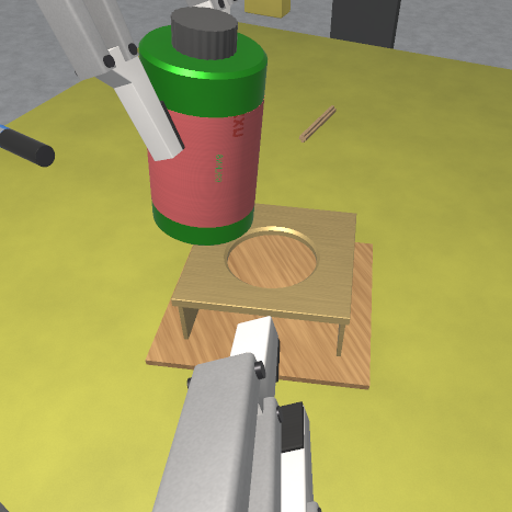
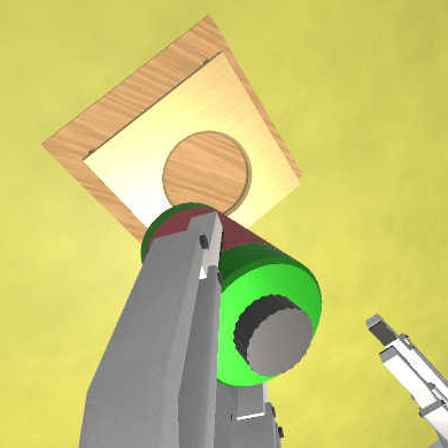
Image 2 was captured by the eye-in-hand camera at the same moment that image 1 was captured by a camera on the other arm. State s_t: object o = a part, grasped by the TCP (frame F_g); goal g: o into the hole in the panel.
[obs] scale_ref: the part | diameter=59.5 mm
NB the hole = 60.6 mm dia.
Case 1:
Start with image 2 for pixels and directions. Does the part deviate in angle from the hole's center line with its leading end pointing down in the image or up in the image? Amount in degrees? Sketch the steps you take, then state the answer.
Leading end at [188, 248]
50 mm back along its center line: [220, 280]
If it were straight, that would be at [212, 286]
The difference has a component of 4.2 px up in the image
At about 1.7 px/mm, that's 4.2 / 1.7 = 2.5 mm
Its back end leans asin(2.5 / 50) = 3° that way, so its leading end points down in the image
Answer: Down, 3°

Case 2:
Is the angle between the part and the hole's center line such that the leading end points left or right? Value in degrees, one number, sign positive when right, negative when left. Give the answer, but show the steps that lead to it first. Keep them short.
Leading end at [188, 248]
50 mm back along its center line: [220, 280]
If it were straight, that would be at [212, 286]
The difference has a component of 8.6 px right
At about 1.91 px/mm, that's 8.6 / 1.91 = 4.5 mm
Its back end leans asin(4.5 / 50) = 5° that way, so its leading end points left
Answer: -5

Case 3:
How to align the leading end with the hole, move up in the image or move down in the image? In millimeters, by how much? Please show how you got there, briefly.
Leading end at [188, 248], hole at [209, 178]
Gap along the axis ≈ 36.4 mm
Pushed straight in, it lands at [176, 228]
Its miss has a component of 45.2 px down in the image
Scale that way ≈ 1.37 px/mm
Offset = 45.2 / 1.37 = 33.0 mm
Answer: Up, 33.0 mm
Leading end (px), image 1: [204, 215]
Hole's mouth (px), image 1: [272, 255]
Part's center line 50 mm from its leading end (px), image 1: [204, 140]
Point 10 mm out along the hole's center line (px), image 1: [272, 243]
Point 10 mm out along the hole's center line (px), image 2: [213, 182]
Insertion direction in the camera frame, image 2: [-0.38, -0.38, 0.84]
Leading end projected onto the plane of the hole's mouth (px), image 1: [209, 261]

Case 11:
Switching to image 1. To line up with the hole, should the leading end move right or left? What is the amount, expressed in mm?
Right, 41.6 mm
